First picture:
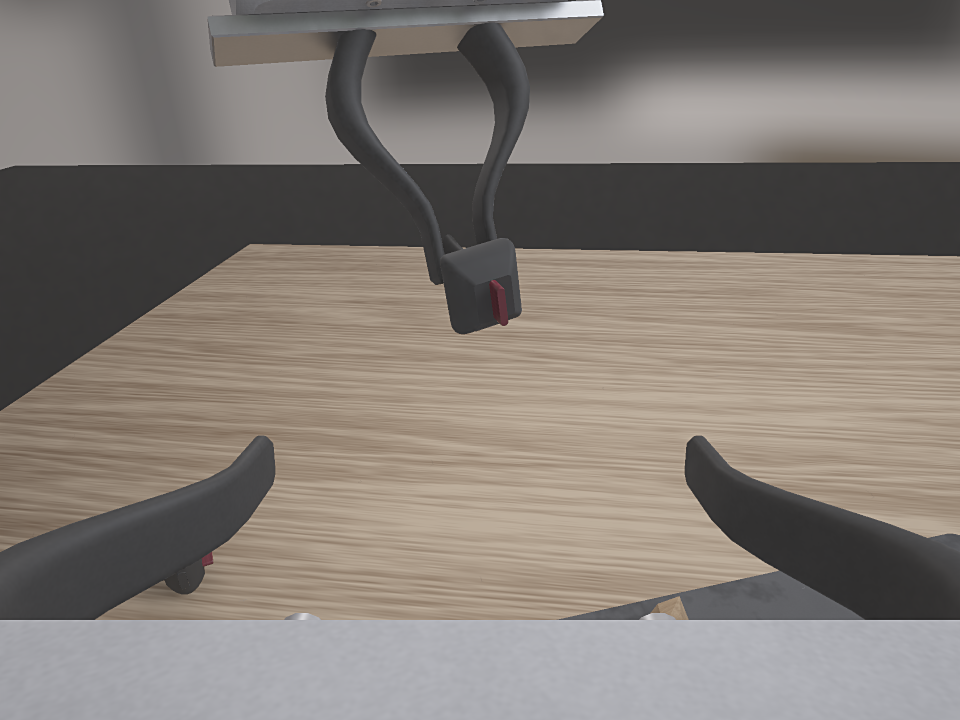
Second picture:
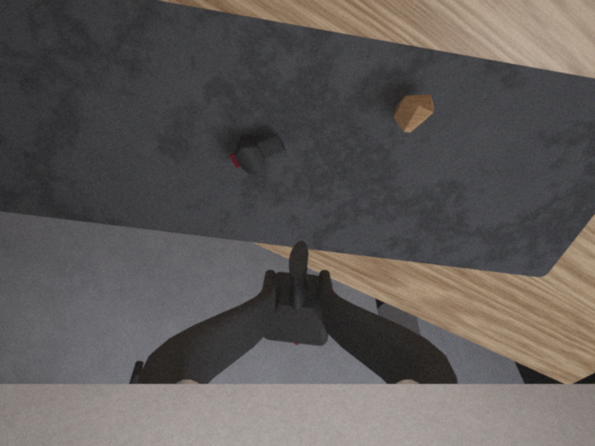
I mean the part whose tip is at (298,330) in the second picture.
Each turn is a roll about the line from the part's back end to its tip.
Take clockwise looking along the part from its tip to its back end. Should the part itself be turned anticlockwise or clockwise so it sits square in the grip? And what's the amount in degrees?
7° clockwise
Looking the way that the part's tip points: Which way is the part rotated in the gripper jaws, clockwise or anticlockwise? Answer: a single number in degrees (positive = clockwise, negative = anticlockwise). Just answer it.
7
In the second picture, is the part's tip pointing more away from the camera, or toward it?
Away
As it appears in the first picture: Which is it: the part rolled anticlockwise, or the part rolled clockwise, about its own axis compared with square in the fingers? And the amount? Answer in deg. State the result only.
7° anticlockwise
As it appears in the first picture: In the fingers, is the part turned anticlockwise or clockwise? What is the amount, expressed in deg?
7° anticlockwise
